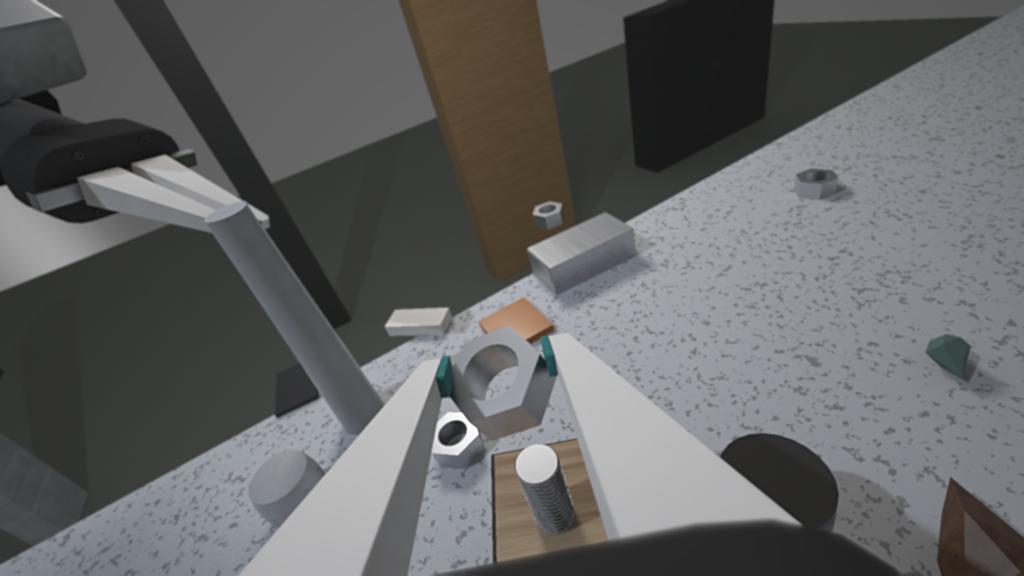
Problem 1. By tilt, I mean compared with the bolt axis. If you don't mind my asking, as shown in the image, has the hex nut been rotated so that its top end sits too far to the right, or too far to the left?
Its top end sits 14° too far to the left.
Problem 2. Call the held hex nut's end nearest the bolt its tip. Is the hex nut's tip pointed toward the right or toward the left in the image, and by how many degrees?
Toward the right, 14°
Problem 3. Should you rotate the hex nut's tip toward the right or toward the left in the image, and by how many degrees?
Toward the left, 14°
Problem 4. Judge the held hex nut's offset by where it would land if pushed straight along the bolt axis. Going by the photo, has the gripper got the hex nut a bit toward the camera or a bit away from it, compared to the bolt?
A bit toward the camera, 1.0 mm.
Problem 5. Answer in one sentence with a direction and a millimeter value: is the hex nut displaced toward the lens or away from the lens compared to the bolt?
It is displaced 1.0 mm toward the lens.
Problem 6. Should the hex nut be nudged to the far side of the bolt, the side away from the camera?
Yes
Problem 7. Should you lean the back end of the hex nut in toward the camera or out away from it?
away
